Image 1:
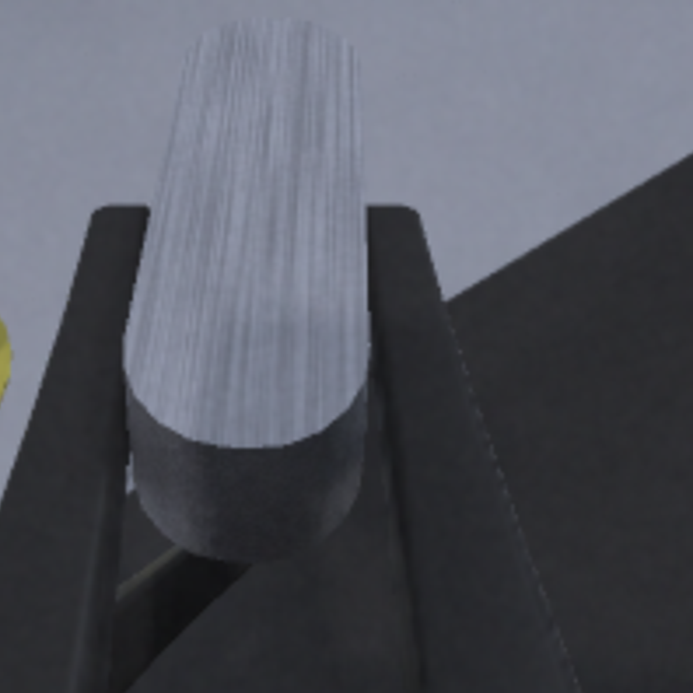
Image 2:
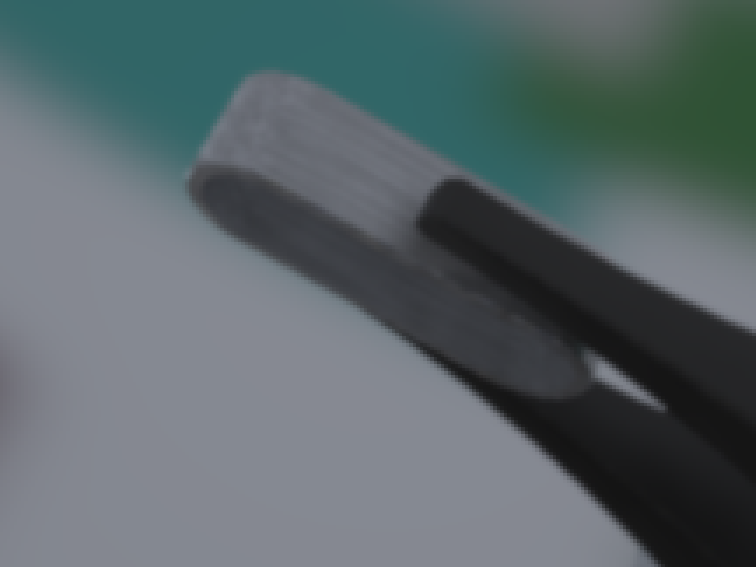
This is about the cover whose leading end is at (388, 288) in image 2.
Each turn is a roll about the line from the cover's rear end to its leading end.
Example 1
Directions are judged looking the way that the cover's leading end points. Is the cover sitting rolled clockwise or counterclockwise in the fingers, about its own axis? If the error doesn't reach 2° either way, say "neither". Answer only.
clockwise
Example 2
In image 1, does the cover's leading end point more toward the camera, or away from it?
away
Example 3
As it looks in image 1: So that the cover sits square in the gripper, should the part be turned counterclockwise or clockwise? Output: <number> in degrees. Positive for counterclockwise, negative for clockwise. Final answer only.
4
